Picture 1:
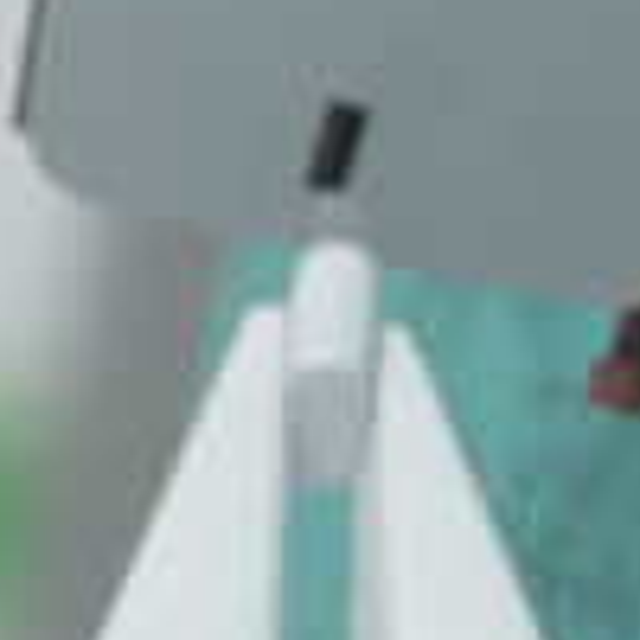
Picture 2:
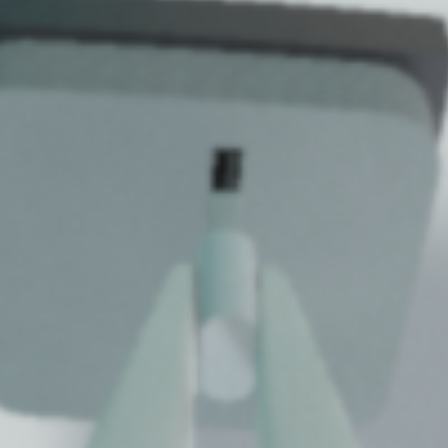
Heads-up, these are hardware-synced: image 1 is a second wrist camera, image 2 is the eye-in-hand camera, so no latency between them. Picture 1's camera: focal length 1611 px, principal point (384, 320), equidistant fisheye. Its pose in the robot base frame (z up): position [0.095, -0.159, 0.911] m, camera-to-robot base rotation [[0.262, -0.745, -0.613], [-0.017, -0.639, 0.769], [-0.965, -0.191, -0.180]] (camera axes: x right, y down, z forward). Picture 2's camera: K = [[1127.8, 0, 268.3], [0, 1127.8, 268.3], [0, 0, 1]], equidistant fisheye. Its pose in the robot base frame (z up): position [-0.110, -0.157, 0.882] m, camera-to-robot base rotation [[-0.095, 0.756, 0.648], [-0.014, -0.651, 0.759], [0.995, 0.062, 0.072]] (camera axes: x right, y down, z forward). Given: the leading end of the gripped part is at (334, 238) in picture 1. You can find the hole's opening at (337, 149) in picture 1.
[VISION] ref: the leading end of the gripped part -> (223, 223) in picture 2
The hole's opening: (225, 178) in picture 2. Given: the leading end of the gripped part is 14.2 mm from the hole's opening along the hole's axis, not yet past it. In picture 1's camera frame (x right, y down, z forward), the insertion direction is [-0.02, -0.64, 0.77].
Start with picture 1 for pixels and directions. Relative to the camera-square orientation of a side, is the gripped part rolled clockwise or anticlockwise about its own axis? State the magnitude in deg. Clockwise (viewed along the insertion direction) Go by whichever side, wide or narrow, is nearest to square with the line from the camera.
7.7° clockwise
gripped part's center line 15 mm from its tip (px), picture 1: (327, 330)
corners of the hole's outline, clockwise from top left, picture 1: (329, 98), (372, 108), (344, 197), (302, 188)
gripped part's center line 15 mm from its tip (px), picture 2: (225, 289)
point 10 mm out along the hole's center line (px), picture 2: (224, 216)
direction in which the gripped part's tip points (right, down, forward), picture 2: [-0.05, -0.65, 0.76]
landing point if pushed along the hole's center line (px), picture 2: (225, 169)
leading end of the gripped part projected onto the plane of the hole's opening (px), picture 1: (335, 162)
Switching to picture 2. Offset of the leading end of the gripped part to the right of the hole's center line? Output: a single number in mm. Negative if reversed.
0
